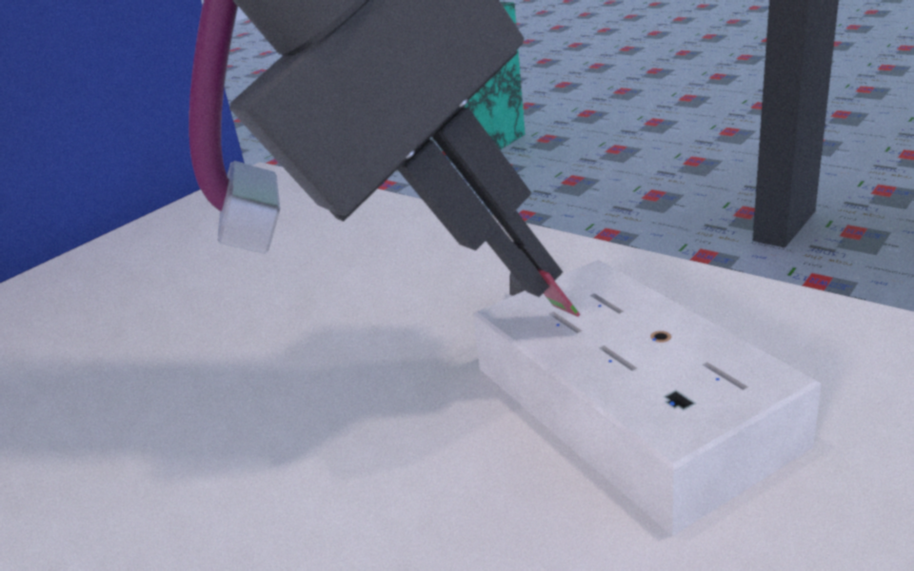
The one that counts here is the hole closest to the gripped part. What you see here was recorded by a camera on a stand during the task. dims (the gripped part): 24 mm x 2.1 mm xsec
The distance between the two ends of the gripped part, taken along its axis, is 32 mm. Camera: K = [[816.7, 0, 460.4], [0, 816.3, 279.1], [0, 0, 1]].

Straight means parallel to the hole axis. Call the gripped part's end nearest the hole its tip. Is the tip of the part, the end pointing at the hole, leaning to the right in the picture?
Yes
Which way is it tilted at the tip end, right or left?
right
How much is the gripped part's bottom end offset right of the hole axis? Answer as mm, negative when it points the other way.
1
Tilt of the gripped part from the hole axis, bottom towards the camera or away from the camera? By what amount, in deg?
Away, 6 degrees
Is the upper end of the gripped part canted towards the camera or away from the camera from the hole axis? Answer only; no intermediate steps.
Towards
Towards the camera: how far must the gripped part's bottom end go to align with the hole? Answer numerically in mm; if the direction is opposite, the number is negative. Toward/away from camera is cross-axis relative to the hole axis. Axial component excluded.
-4
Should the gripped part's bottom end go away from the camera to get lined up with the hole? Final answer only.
Yes
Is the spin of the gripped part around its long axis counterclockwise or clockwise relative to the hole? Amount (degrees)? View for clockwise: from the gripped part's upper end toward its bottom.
0 degrees
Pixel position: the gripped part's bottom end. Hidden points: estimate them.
[566, 310]
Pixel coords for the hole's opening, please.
[565, 322]
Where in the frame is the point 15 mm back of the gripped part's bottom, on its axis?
[552, 291]
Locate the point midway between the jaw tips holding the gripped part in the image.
[545, 282]
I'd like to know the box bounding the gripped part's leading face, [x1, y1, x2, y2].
[553, 303, 580, 317]
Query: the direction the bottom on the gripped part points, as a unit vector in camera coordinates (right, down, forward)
[0.58, 0.68, 0.45]
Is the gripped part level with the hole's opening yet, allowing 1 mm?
No
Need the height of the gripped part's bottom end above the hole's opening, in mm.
10 mm
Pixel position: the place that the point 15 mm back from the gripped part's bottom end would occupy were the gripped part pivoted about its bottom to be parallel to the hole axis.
[565, 286]
